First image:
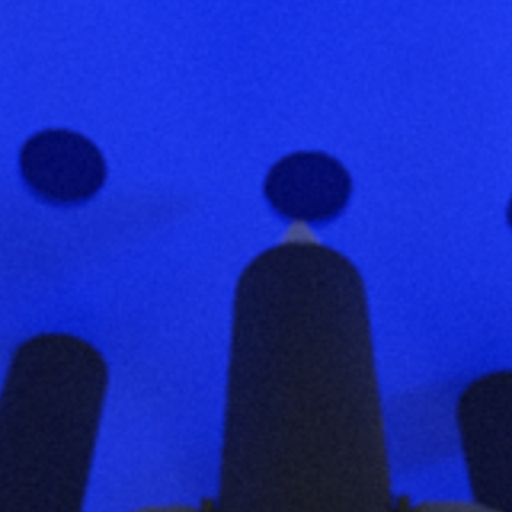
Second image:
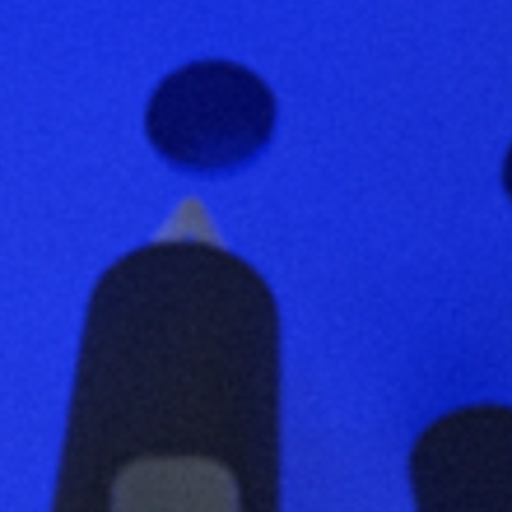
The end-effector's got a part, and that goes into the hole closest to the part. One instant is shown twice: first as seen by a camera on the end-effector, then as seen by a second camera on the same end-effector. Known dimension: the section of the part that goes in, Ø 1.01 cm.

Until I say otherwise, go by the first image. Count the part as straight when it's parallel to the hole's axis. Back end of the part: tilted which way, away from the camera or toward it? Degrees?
Toward the camera, 4.0°
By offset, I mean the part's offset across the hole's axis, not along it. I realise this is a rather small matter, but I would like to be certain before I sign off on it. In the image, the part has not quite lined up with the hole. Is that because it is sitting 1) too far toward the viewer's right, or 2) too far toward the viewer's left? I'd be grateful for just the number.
2
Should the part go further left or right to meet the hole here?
right
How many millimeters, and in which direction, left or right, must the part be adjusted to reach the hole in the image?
1.2 mm, right
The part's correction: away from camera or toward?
Away from the camera.
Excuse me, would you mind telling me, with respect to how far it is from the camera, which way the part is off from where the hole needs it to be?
Too near the camera
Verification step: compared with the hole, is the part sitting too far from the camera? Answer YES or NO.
NO
